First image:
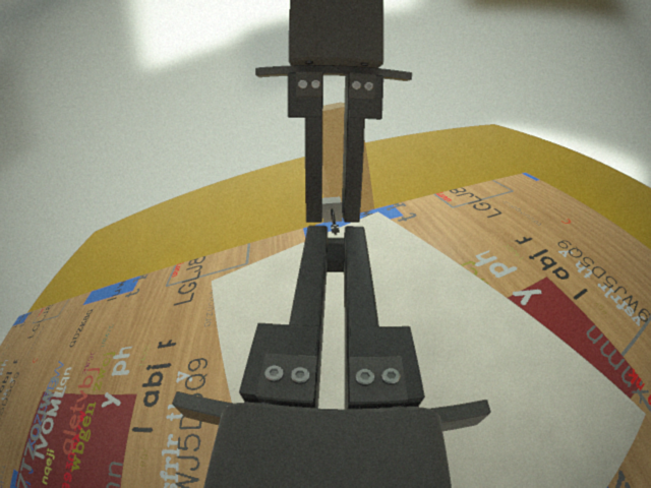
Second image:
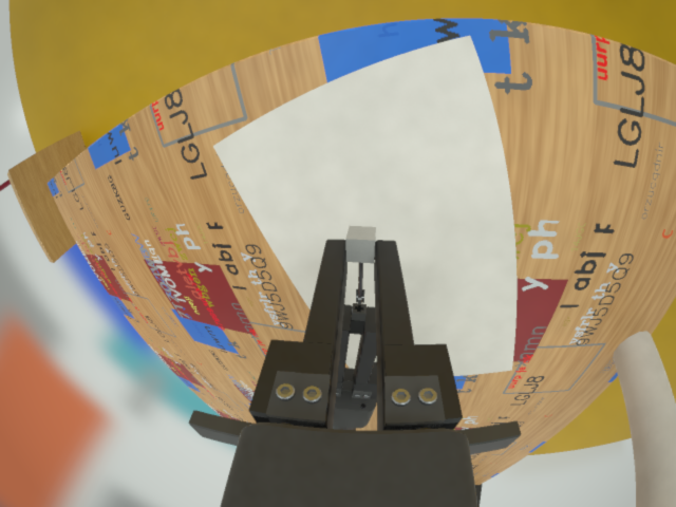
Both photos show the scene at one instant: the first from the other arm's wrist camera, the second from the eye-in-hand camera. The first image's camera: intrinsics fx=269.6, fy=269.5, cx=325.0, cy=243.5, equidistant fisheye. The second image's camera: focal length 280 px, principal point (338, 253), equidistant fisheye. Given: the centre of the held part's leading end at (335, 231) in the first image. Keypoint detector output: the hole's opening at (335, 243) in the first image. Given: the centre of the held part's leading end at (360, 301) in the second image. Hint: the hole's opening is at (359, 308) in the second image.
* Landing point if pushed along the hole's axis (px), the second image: (358, 311)
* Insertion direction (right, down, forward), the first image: [-0.04, 0.54, -0.84]
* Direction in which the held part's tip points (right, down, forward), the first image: [0.04, 0.46, -0.89]
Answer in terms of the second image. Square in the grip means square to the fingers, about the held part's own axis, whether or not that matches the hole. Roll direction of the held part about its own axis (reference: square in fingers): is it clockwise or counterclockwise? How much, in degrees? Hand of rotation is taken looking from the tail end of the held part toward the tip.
Hard to tell from this view: probably between 28.0 degrees clockwise and 6.0 degrees counterclockwise. A closer look or another angle would help.
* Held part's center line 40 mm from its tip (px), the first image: (331, 210)
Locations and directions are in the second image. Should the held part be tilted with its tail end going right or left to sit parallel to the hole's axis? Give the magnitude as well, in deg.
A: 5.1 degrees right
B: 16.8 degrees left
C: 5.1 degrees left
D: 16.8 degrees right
A
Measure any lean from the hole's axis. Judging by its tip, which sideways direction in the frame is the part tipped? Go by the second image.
Right
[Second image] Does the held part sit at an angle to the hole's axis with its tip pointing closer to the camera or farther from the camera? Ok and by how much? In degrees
Closer, 5.0 degrees
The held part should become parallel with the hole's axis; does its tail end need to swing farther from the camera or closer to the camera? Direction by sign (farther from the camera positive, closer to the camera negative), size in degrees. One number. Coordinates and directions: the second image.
-5.0
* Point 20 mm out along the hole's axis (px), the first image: (336, 227)
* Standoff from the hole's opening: 10 mm
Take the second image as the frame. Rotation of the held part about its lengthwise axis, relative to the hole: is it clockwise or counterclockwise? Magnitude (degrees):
Hard to tell from this view: probably between 12.0 degrees clockwise and 22.0 degrees counterclockwise. A closer look or another angle would help.
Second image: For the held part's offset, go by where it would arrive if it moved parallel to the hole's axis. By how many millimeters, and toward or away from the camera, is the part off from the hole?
3 mm toward the camera.
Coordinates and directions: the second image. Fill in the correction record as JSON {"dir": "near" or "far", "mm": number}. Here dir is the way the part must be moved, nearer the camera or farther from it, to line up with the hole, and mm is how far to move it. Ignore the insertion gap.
{"dir": "far", "mm": 3}
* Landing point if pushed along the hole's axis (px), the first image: (335, 239)
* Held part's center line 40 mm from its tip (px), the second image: (361, 247)
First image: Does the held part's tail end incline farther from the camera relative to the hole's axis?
Yes
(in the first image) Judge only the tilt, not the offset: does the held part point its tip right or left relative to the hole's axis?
Right
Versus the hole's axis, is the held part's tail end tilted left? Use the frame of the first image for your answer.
Yes
